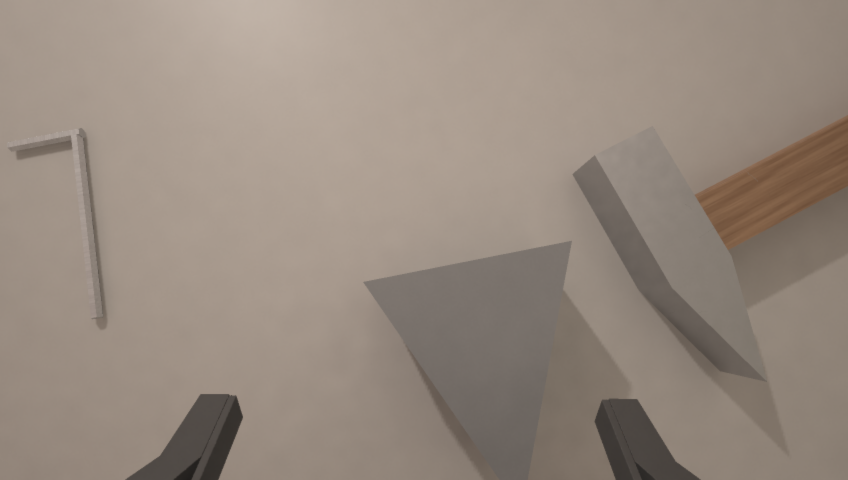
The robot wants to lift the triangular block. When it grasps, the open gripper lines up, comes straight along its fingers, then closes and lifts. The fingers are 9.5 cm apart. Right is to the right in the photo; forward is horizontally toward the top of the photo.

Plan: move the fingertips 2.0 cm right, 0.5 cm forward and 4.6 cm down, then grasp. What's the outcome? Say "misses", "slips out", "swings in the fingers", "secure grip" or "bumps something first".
secure grip

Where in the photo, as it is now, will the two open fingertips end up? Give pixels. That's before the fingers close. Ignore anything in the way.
[345, 362] and [601, 365]

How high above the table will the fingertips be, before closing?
2.4 cm
